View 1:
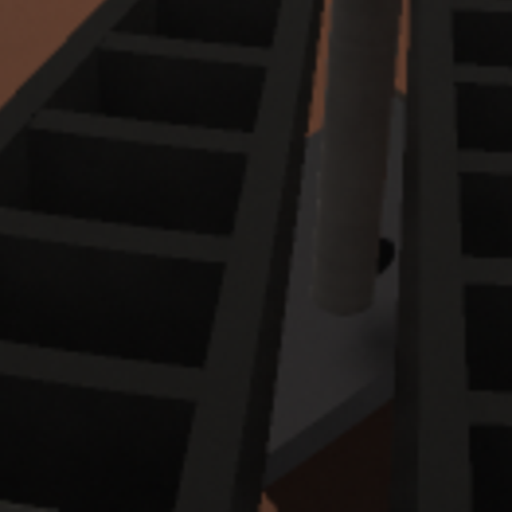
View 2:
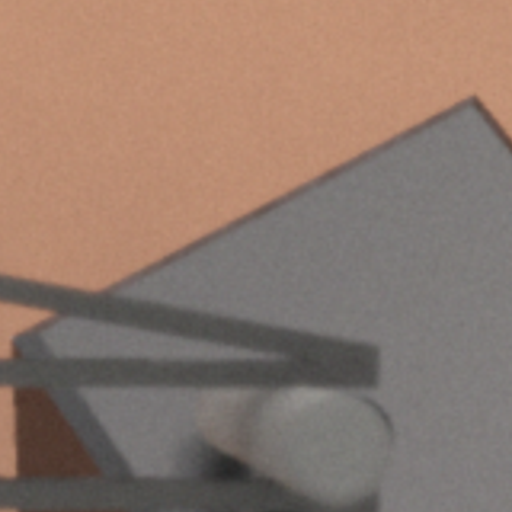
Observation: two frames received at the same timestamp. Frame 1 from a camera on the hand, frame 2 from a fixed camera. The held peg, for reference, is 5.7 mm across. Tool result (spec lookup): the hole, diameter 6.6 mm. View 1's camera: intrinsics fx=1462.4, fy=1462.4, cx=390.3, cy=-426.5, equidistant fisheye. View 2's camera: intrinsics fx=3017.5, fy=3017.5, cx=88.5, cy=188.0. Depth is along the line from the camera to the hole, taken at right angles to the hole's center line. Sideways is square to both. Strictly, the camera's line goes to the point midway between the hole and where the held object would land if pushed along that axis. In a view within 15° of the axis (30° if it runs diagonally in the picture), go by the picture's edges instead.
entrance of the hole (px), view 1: (363, 260)
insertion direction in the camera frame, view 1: [0.42, 0.88, 0.22]
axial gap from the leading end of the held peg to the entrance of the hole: 3.2 mm
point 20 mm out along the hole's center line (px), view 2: (369, 304)
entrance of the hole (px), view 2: (347, 434)
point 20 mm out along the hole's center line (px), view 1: (268, 110)
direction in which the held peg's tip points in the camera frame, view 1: [-0.08, 0.97, 0.23]
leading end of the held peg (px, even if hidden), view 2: (233, 412)
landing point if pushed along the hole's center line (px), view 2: (231, 432)

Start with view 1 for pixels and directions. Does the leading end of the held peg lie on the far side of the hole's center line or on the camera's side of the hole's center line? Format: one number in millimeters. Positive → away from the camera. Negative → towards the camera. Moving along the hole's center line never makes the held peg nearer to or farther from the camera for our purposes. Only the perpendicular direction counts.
-8.0

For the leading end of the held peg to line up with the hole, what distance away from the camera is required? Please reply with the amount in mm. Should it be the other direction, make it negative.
8.0
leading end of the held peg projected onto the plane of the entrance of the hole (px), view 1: (357, 322)
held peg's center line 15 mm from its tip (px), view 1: (353, 171)
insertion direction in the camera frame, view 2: [0.00, 0.53, 0.85]

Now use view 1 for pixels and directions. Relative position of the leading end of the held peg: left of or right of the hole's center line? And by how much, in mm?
3.7 mm left

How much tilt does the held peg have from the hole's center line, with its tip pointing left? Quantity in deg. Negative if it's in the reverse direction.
27
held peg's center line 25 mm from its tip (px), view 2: (262, 422)
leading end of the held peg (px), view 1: (342, 299)

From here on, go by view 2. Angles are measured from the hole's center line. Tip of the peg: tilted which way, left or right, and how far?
6° to the left
